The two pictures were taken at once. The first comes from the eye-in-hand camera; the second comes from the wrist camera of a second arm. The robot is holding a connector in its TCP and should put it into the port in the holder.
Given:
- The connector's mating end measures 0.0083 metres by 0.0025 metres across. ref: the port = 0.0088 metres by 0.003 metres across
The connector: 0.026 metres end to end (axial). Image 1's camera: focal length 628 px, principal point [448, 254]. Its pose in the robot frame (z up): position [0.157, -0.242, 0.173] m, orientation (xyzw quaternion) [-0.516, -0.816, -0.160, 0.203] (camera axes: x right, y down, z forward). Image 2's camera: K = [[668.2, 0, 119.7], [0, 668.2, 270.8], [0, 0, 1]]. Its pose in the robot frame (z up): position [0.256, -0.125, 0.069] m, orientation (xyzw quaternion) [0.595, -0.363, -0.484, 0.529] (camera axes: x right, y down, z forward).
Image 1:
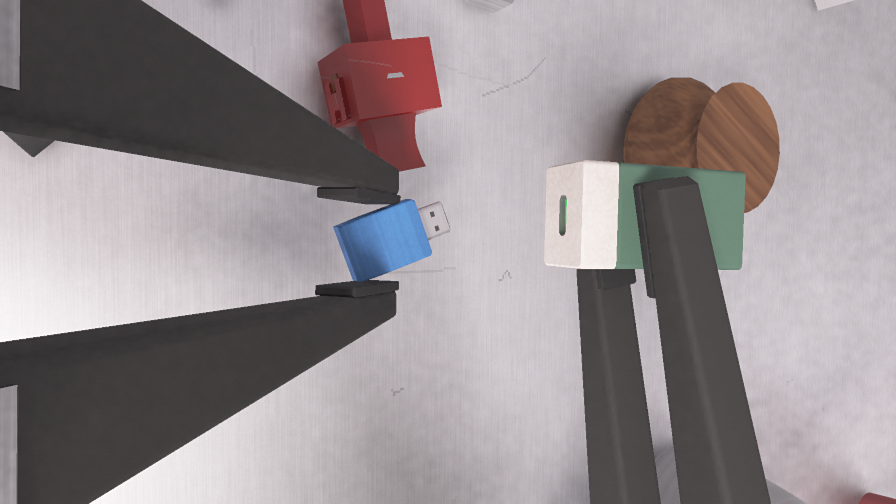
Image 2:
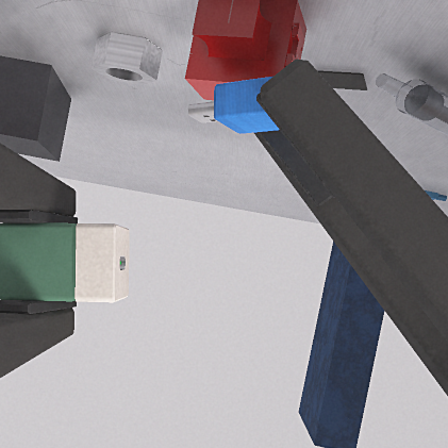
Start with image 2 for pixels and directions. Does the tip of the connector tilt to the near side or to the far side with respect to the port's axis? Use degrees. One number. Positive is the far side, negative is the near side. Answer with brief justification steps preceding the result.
If it were straight, the connector would be seen about 88° from end-on
It's seen about 67° from end-on
Its rear end leans 88 - 67 = 21° to the near side, so its tip points to the far side
Answer: 21
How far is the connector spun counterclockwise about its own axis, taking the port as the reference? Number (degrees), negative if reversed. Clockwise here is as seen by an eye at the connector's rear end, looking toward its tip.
-3
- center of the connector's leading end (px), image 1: [445, 216]
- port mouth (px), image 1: [562, 215]
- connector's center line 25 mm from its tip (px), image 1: [351, 252]
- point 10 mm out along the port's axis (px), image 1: [519, 213]
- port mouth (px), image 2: [122, 263]
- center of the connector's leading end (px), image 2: [195, 114]
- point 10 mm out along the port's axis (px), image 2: [169, 263]
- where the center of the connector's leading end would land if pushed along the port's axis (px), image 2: [124, 115]
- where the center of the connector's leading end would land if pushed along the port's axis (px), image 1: [500, 218]
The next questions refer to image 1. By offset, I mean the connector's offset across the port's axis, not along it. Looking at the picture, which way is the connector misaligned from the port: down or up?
Down
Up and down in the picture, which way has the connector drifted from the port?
Down
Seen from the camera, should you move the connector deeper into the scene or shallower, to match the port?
Shallower
